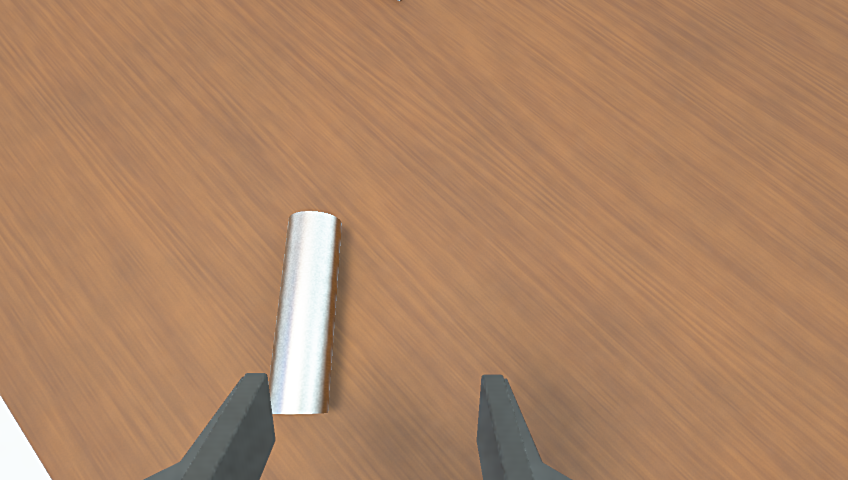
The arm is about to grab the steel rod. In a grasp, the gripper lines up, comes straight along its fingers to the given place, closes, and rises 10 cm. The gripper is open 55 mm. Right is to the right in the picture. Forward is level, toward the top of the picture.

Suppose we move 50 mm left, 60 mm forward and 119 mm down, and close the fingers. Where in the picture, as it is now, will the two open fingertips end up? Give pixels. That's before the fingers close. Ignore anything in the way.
(263, 291) and (359, 292)

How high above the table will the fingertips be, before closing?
14 mm

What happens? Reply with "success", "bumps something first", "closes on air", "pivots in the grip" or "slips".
success

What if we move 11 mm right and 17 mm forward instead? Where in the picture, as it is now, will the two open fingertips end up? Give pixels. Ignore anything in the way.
(319, 344) and (514, 345)

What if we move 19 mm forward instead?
(281, 333) and (475, 335)

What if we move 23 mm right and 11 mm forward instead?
(359, 363) and (557, 364)

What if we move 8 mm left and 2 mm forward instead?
(241, 401) and (447, 402)

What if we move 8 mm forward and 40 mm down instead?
(309, 382) and (461, 382)

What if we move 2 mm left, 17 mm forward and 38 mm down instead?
(304, 355) and (455, 356)

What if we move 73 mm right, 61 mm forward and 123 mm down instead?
(474, 292) and (566, 293)
